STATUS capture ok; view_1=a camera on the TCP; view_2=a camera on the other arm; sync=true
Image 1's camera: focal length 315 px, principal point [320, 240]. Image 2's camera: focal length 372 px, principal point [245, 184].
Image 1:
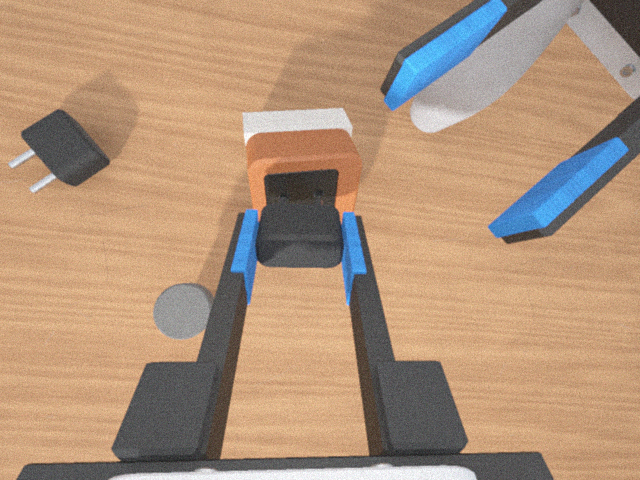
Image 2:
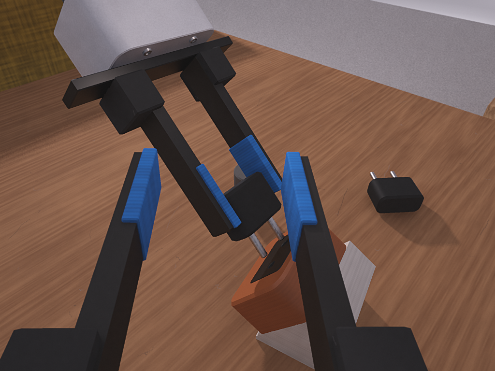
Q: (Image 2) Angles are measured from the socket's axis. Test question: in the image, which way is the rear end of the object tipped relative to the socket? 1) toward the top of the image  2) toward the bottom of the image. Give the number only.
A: 1
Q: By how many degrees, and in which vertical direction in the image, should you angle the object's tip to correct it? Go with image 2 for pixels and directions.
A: 13° up
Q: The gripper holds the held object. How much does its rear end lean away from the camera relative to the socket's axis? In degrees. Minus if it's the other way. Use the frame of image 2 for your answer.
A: -1
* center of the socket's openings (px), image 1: [301, 195]
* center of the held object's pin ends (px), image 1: [300, 200]
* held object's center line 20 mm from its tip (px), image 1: [300, 222]
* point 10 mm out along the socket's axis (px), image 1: [304, 207]
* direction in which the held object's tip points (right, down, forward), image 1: [-0.04, -0.64, 0.77]
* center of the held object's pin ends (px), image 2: [273, 247]
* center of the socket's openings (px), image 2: [278, 253]
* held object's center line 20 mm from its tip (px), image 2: [256, 220]
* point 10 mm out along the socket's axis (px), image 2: [266, 242]
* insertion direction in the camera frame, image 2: [0.71, 0.70, 0.07]
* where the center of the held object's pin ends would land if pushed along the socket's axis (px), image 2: [278, 252]
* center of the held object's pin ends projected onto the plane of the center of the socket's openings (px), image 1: [299, 195]
